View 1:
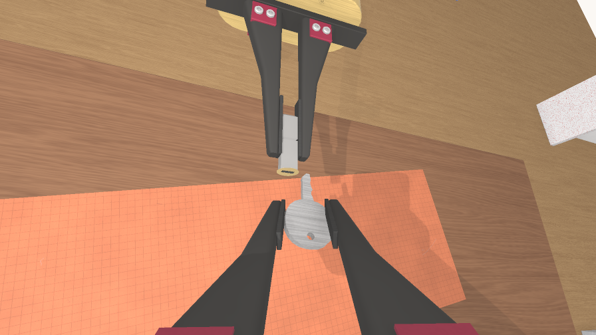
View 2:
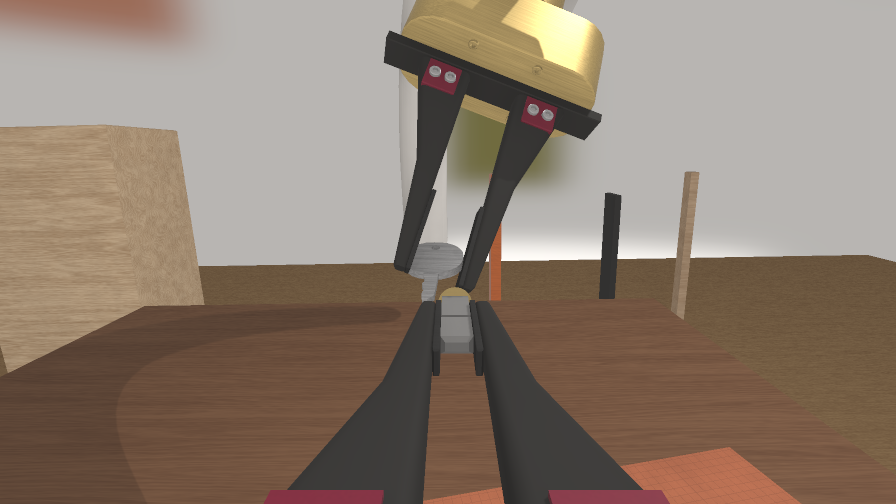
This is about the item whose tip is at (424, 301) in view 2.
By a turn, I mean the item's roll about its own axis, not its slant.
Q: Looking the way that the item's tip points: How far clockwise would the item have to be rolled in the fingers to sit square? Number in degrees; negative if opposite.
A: -20
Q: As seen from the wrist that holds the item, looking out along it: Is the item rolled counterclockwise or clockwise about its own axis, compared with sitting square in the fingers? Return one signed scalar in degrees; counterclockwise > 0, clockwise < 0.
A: -20
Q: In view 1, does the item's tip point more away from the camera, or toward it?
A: away
